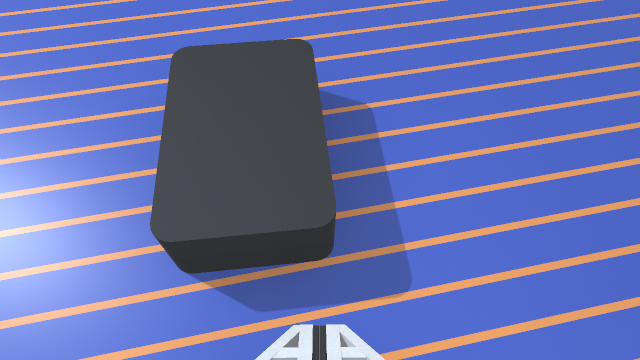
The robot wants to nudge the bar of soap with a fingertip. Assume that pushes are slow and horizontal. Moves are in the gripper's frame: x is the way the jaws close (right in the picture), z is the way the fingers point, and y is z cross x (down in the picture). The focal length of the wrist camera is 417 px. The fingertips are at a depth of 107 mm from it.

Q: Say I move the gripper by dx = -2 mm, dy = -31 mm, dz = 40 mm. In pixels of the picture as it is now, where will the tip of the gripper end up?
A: [312, 182]

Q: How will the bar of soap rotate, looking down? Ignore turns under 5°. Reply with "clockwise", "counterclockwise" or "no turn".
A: counterclockwise
